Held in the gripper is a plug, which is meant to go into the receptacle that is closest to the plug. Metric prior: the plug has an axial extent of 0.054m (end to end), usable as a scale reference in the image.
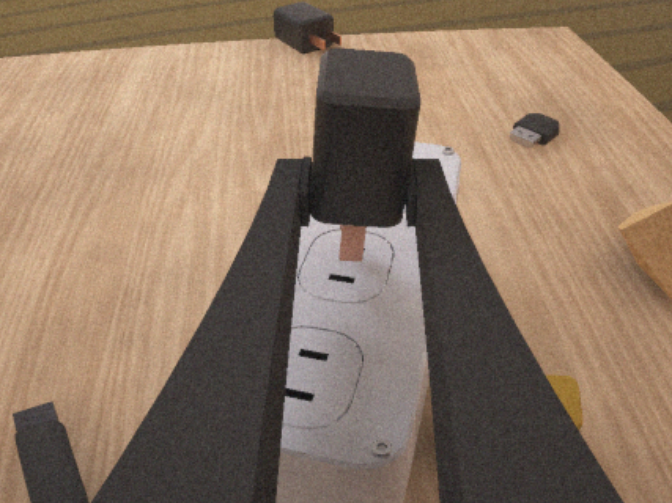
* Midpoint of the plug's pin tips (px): [350, 244]
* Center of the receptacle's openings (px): [347, 263]
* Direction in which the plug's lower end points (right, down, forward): [-0.09, 0.88, 0.48]
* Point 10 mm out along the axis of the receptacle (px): [346, 237]
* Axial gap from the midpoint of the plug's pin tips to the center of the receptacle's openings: 6.6 mm
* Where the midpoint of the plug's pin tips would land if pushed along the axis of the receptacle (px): [350, 261]
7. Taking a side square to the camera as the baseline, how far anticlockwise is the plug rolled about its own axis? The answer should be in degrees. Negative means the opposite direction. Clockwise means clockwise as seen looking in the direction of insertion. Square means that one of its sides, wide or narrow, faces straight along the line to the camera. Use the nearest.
+3
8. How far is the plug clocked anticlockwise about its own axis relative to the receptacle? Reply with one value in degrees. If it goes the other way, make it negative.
+13
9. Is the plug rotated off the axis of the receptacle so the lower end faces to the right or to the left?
Left
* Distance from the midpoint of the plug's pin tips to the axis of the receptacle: 1.3 mm
